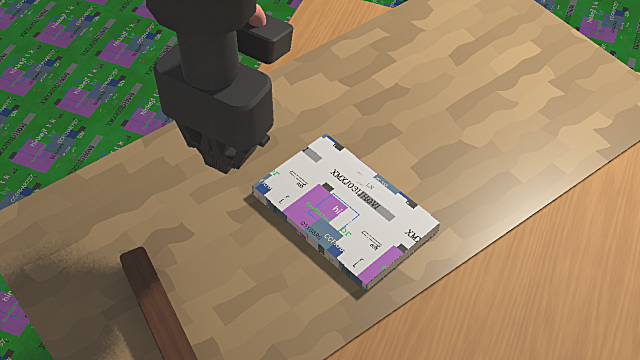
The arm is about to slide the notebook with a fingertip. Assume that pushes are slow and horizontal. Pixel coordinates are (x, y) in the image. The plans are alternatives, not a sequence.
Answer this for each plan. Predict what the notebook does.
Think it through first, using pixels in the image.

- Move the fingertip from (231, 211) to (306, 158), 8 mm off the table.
Center of mass: (344, 207)
Looking along the push, its line passes 68 mm left of the center of mass.
Pushing on the left turns it clockwise.
Answer: It slides, and turns clockwise by about 35° (seen from above).

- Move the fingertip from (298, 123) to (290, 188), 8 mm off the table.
Center of mass: (344, 207)
Looking along the push, its line passes 52 mm right of the center of mass.
Pushing on the right turns it counterclockwise.
Answer: It slides, and turns counterclockwise by about 20° (seen from above).

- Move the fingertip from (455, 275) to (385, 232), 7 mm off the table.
Center of mass: (344, 207)
The line of the push goes through the center of mass.
That leaves almost no lever to turn it.
Answer: It slides along with almost no turn.

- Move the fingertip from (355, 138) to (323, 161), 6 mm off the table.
Center of mass: (344, 207)
Looking along the push, its line passes 55 mm right of the center of mass.
Pushing on the right turns it counterclockwise.
Answer: It slides, and turns counterclockwise by about 20° (seen from above).

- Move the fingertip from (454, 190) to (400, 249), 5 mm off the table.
Center of mass: (344, 207)
Looking along the push, its line passes 67 mm left of the center of mass.
Pushing on the left turns it clockwise.
Answer: It slides, and turns clockwise by about 30° (seen from above).

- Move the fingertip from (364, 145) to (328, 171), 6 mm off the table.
Center of mass: (344, 207)
Looking along the push, its line passes 42 mm right of the center of mass.
Pushing on the right turns it counterclockwise.
Answer: It slides, and turns counterclockwise by about 20° (seen from above).
